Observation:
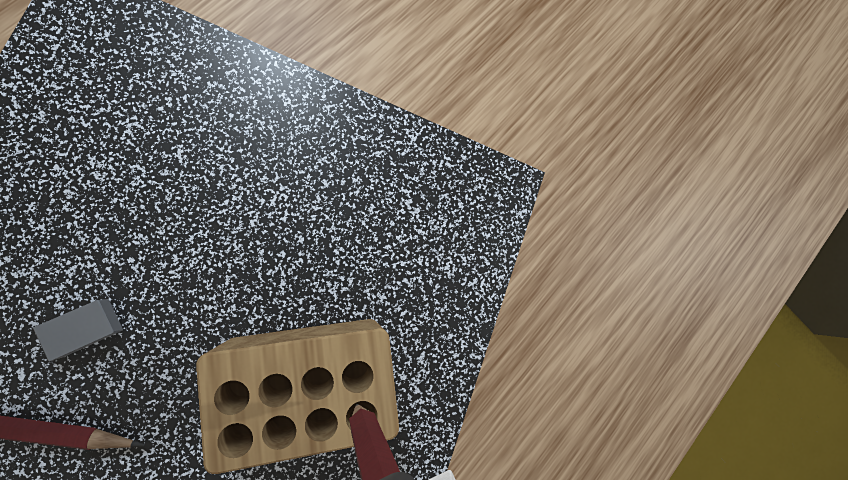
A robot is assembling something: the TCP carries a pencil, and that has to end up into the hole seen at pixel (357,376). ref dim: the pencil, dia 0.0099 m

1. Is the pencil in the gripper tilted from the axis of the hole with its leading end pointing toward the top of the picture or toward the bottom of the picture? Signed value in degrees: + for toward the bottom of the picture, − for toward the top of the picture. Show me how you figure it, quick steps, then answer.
Leading end at (357,405)
50 mm back along its center line: (372,453)
If it were straight, that would be at (367,459)
The difference has a component of 5.3 px toward the top of the picture
At about 3.8 px/mm, that's 5.3 / 3.8 = 1.4 mm
Its back end leans asin(1.4 / 50) = 2° that way, so its leading end points toward the bottom of the picture
Answer: 2

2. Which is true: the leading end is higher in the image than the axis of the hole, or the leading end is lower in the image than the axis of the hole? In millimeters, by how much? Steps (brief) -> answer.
Leading end at (357,405), hole at (357,376)
Gap along the axis ≈ 16.5 mm
Pushed straight in, it lands at (354,393)
Its miss has a component of 16.7 px toward the bottom of the picture
Scale that way ≈ 2.38 px/mm
Offset = 16.7 / 2.38 = 7.0 mm
Answer: 7.0 mm lower

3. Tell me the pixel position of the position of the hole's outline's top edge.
(357,360)

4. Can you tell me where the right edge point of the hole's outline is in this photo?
(373,376)
